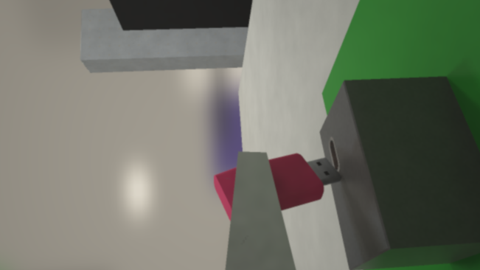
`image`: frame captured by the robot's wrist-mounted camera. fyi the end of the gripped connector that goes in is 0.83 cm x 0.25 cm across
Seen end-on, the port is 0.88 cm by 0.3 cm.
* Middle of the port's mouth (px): x=334, y=155
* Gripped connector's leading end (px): x=332, y=169
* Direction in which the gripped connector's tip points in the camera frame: [0.93, -0.21, 0.31]
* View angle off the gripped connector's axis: 58 degrees
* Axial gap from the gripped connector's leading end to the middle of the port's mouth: 1.3 mm
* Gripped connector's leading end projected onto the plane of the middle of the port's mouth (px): x=337, y=168

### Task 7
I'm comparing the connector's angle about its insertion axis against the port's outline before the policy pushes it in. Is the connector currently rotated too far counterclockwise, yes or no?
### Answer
Yes.

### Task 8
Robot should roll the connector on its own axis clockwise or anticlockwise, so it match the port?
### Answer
clockwise

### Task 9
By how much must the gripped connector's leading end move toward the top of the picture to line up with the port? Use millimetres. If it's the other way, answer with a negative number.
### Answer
3.7

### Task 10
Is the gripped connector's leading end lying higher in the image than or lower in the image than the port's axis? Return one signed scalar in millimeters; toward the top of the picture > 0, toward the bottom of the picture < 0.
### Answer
-3.7

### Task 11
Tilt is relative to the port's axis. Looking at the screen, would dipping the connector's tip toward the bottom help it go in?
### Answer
Yes

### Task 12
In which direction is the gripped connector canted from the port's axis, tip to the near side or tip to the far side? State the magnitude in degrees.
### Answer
14 degrees to the far side

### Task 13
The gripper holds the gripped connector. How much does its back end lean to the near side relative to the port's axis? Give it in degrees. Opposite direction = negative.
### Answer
14

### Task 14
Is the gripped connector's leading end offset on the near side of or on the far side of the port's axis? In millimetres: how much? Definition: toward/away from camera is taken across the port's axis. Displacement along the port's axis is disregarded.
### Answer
1.8 mm to the near side
